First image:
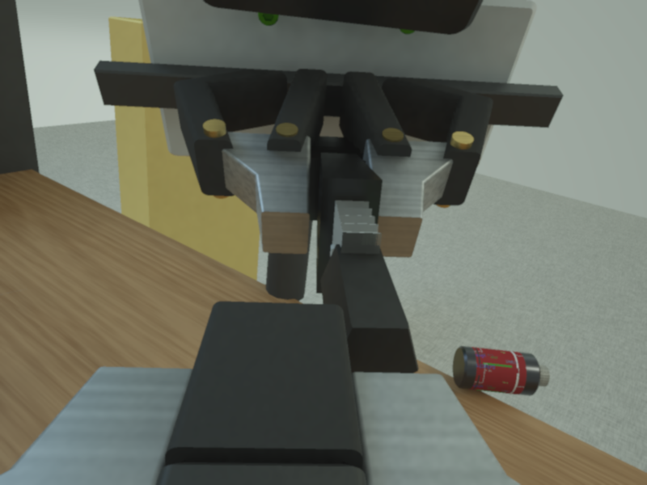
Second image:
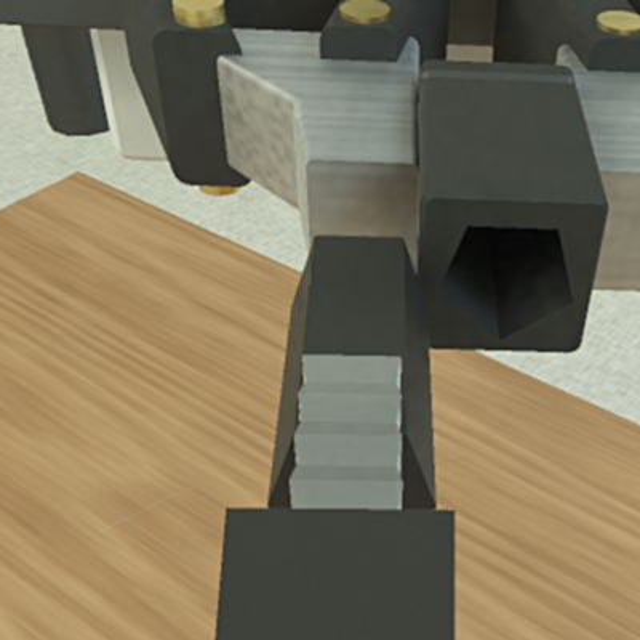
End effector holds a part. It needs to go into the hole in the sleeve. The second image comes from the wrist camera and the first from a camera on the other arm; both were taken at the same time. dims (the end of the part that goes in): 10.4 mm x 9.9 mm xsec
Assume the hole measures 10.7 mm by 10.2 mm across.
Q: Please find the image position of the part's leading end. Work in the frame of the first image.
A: (376, 359)
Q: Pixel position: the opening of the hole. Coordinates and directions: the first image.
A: (277, 355)
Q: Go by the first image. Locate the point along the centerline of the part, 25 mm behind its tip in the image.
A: (352, 259)
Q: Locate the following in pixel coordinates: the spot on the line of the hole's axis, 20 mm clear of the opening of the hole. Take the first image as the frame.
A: (284, 270)
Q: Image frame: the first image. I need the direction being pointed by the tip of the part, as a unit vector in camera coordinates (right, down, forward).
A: [0.05, 0.42, -0.91]
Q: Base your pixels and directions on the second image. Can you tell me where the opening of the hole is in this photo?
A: (506, 280)
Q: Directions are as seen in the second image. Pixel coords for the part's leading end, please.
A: (359, 284)
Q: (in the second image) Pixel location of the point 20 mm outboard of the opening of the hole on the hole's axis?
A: (528, 468)
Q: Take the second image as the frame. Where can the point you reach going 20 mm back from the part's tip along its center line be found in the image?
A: (352, 474)
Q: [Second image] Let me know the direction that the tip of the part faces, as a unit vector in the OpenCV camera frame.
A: [-0.03, -0.72, 0.70]
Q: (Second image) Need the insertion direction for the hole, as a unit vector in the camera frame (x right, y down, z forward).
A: [-0.01, -0.72, 0.70]
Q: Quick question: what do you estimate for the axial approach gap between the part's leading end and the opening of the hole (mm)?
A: 0.5 mm
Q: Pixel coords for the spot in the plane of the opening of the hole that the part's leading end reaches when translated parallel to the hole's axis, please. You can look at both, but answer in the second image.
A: (360, 281)
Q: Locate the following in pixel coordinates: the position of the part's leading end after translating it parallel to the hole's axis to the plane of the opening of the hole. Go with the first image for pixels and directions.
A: (377, 361)
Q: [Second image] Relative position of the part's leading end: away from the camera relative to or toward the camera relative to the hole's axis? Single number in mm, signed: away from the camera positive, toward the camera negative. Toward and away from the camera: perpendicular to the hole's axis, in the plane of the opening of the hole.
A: -0.3
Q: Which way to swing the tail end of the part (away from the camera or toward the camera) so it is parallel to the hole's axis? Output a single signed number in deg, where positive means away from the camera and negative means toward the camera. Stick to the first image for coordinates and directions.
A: 0
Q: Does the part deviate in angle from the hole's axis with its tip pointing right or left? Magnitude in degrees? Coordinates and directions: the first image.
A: Right, 1°
